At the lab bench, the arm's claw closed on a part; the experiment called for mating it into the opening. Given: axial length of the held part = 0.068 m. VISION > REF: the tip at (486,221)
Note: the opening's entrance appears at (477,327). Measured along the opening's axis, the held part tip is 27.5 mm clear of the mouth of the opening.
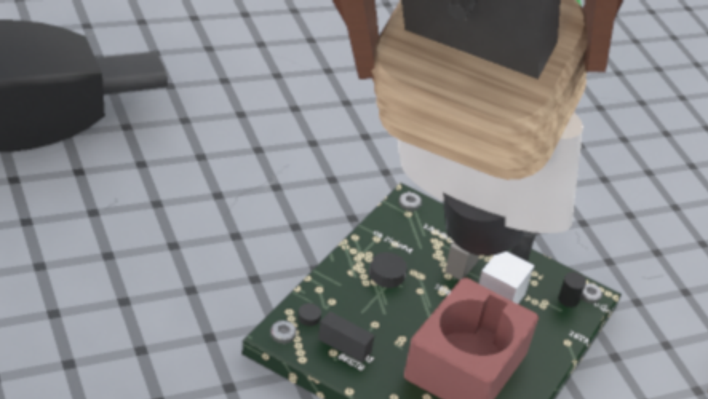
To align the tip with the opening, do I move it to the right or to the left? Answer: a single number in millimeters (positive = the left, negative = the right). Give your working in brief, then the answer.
Tip at (486,221), opening at (477,327)
Gap along the axis ≈ 27.5 mm
Pushed straight in, it lands at (457,331)
Its miss has a component of 17.5 px to the left
Scale that way ≈ 5.35 px/mm
Offset = 17.5 / 5.35 = 3.3 mm
So: -3.3
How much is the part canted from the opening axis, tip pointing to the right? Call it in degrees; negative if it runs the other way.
+8
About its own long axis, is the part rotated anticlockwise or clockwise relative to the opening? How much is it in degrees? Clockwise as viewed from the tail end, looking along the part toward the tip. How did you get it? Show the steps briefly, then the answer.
Across its tip, its midline runs from (451,207) to (521,235)
Matched to the opening, that would run from (452,205) to (520,238)
So it's rolled about 5° anticlockwise
So: 5° anticlockwise
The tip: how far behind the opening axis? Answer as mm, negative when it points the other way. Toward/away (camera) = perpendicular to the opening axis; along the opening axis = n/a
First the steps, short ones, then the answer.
Tip at (486,221), opening at (477,327)
Gap along the axis ≈ 27.5 mm
Pushed straight in, it lands at (457,331)
Its miss has a component of 9.2 px toward the viewer
Scale that way ≈ 3.84 px/mm
Offset = 9.2 / 3.84 = 2.4 mm
So: -2.4
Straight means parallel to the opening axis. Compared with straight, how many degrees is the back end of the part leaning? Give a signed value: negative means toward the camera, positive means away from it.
-21°
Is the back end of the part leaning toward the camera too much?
Yes
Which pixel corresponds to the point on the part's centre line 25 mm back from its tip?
(484,137)
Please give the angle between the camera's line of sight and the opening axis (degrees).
44
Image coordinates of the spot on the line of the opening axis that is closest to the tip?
(507,217)
